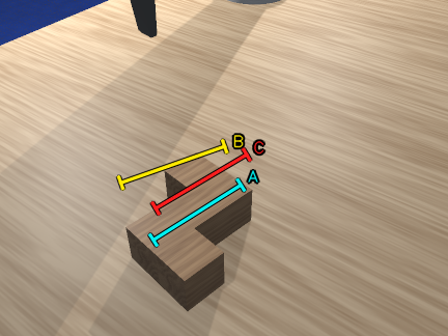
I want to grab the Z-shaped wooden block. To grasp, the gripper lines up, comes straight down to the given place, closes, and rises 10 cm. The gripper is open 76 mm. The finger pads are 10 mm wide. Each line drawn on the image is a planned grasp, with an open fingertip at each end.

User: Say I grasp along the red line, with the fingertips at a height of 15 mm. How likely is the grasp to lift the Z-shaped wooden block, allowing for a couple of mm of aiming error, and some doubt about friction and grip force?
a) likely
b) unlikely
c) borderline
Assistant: a
